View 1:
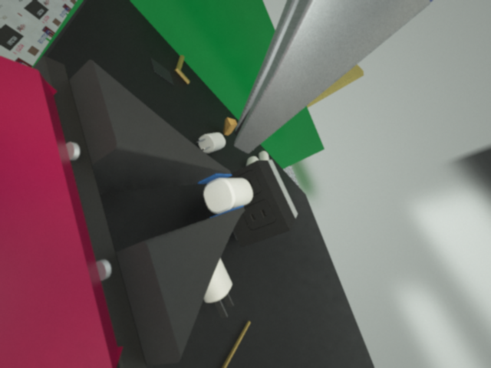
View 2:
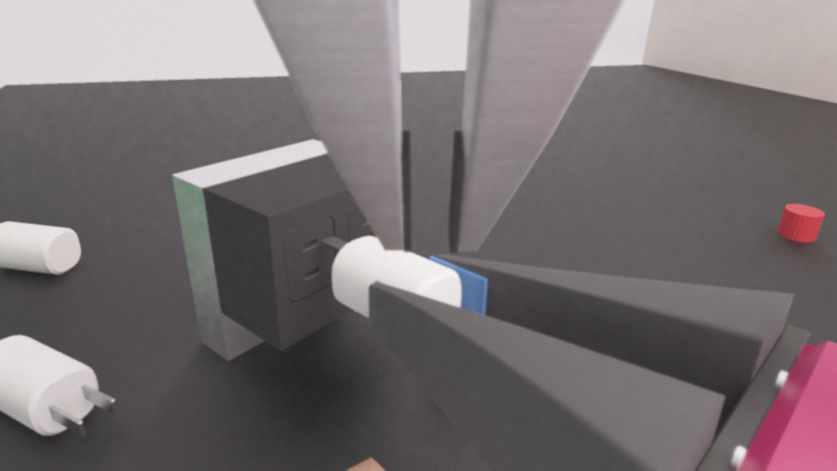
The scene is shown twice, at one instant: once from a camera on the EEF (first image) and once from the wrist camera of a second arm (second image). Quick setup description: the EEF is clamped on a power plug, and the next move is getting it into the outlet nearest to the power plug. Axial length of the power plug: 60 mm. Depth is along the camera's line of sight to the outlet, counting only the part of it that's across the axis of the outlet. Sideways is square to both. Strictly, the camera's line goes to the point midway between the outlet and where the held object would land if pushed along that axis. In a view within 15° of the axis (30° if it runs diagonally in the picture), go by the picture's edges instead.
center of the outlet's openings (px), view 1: (244, 186)
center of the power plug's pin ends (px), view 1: (246, 191)
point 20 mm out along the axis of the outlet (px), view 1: (237, 188)
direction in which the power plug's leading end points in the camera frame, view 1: [0.37, 0.00, 0.93]
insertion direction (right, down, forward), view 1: [0.36, -0.09, 0.93]
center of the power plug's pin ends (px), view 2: (326, 254)
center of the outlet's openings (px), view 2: (311, 259)
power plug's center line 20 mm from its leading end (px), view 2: (359, 270)
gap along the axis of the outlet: 2 mm
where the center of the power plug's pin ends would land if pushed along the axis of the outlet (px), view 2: (322, 252)
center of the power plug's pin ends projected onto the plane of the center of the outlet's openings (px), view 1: (247, 190)
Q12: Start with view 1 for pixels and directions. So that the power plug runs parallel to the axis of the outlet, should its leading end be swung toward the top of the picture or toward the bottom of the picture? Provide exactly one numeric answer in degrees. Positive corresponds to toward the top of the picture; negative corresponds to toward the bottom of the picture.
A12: 5
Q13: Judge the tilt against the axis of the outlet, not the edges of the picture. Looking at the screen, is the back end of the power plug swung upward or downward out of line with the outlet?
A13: upward
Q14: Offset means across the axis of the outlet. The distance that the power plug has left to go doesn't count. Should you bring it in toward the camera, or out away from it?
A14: Out away from it
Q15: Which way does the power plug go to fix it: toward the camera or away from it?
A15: Away from the camera, 1 mm.
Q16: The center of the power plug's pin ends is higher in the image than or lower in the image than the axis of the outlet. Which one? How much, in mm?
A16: 6 mm lower
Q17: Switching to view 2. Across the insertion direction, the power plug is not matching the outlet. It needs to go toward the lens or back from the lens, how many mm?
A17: Toward the lens, 4 mm.
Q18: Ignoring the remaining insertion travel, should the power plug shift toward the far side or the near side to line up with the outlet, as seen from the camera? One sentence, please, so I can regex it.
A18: It should shift toward the near side.
